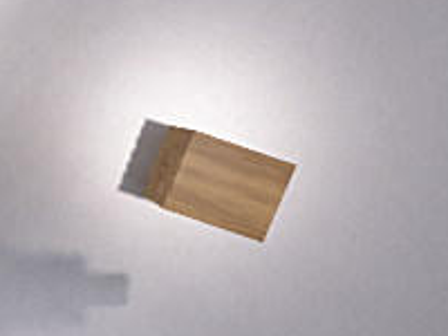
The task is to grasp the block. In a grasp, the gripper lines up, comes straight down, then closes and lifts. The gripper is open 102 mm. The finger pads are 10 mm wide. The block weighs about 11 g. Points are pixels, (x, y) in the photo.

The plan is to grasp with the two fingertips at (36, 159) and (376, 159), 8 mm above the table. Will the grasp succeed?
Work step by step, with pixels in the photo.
Way in: clear.
The fingers overlap it by 18 mm from their tips.
Width at the pads: 32 mm
Once gripped, the pads press on it about 10° from head-on.
Weight: about 11 g
Center of mass: (213, 180), 7 mm horizontally from the middle of where it's gripped
The pads can hold that.
Answer: Yes.
